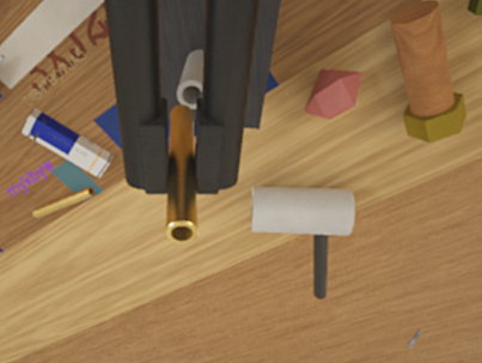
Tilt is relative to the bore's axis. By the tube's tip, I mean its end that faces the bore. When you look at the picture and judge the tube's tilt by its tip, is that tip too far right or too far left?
The tip is too far left.
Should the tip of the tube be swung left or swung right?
It should be swung right.
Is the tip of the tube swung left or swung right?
It's swung left.
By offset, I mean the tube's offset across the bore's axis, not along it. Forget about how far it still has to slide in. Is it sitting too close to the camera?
Yes
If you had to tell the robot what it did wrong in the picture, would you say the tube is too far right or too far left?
I'd say it's too far left.
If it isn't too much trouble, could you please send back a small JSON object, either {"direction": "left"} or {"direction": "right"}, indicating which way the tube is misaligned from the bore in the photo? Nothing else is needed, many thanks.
{"direction": "left"}
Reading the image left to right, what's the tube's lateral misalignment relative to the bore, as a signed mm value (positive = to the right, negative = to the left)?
-2.1 mm
